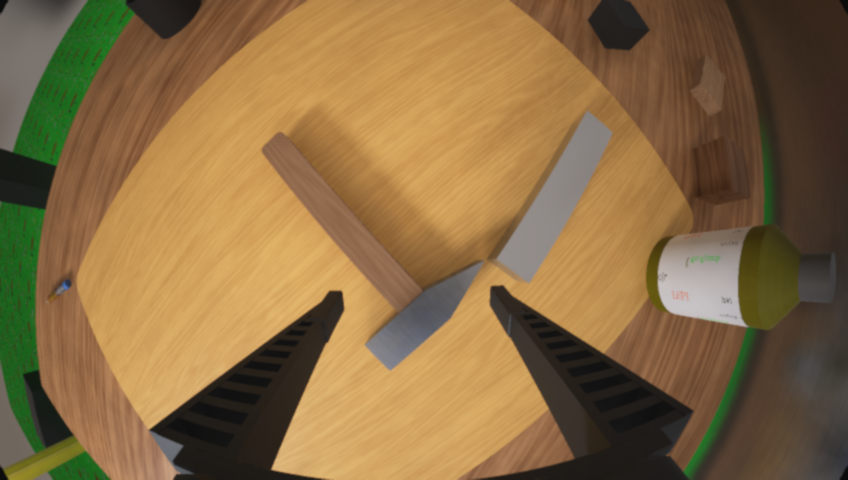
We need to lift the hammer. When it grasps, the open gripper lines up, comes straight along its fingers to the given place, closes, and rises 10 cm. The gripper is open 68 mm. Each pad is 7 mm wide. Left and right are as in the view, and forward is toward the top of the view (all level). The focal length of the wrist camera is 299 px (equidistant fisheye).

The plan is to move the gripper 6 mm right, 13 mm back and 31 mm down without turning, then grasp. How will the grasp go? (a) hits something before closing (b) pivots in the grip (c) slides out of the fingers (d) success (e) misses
e

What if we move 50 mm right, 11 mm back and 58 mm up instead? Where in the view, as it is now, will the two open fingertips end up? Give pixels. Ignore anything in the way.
[474, 367] and [658, 334]

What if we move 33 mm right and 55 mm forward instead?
[414, 182] and [549, 183]
